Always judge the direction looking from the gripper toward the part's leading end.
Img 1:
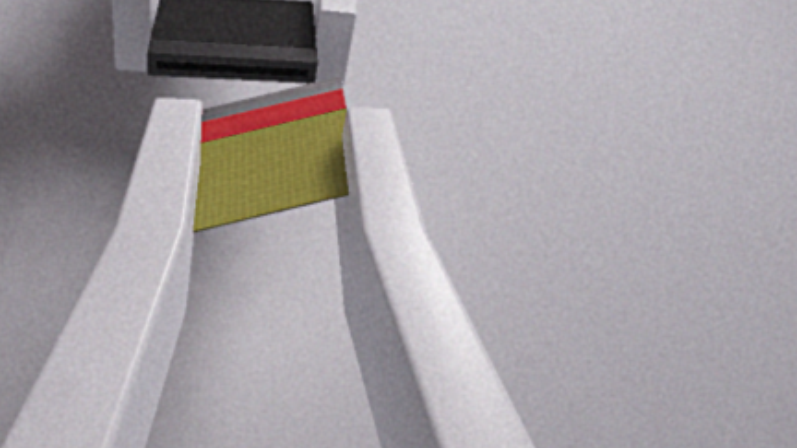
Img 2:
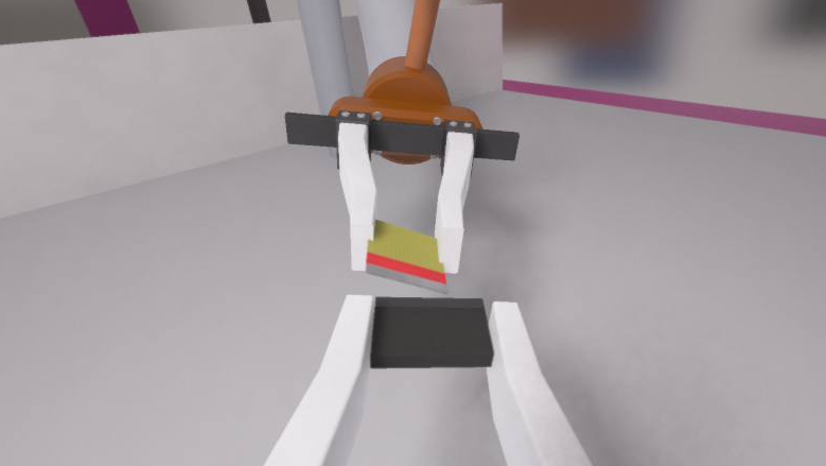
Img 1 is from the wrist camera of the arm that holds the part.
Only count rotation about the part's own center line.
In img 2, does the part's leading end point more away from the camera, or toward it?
toward

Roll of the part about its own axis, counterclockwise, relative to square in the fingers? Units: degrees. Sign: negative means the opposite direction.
19
